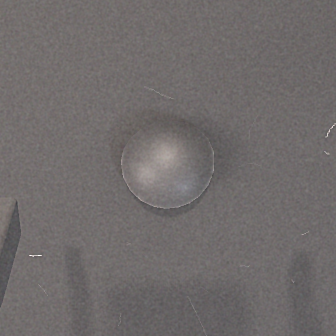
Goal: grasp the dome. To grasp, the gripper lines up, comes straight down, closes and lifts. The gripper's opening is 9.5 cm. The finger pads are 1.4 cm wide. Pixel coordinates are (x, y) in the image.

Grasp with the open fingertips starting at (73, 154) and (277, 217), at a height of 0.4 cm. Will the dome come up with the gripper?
Yes
